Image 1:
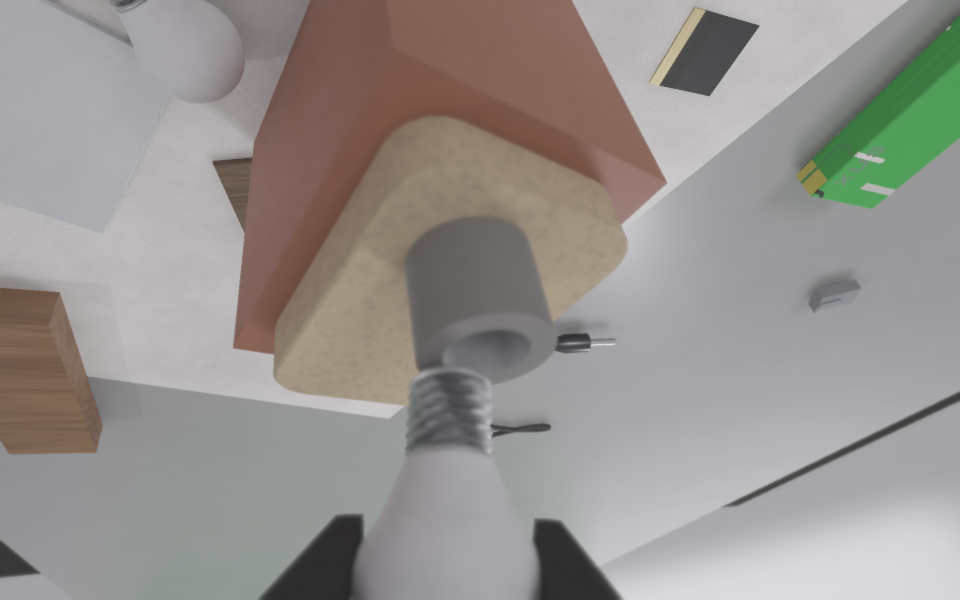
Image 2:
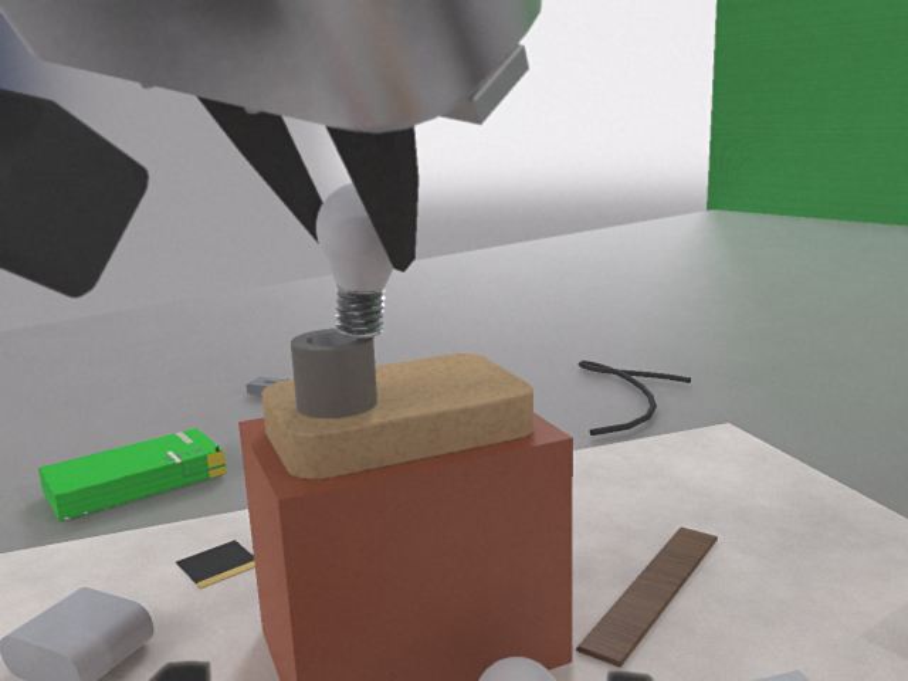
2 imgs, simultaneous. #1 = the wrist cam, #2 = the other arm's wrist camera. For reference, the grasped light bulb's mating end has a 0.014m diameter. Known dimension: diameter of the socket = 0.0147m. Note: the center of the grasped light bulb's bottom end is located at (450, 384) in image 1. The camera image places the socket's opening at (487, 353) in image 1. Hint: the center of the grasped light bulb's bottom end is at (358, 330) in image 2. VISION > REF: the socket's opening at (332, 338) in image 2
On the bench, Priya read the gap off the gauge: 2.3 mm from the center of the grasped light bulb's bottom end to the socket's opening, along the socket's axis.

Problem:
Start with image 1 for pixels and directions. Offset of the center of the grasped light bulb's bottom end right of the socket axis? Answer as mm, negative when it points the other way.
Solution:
-7
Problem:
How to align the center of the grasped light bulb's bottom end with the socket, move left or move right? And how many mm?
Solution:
Right, 7 mm
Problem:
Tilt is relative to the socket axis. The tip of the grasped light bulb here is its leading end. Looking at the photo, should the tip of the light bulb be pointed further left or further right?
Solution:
It should be pointed further left.
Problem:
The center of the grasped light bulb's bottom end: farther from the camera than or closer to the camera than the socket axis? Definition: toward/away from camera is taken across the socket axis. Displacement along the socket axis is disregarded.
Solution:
Farther
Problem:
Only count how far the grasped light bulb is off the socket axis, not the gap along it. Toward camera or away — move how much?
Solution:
4 mm toward the camera.
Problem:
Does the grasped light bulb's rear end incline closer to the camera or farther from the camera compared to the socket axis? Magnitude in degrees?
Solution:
Closer, 1°
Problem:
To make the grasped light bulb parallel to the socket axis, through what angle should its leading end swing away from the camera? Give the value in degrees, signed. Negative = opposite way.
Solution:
-1
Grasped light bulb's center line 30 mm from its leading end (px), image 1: (447, 583)
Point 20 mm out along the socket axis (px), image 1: (511, 473)
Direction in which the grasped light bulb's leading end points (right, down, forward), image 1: [-0.01, -0.81, 0.59]
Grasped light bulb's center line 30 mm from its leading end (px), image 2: (363, 227)
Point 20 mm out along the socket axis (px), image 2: (326, 270)
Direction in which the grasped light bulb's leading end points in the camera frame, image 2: [-0.08, 0.93, 0.36]
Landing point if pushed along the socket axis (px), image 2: (359, 338)
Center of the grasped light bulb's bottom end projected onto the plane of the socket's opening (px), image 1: (448, 371)
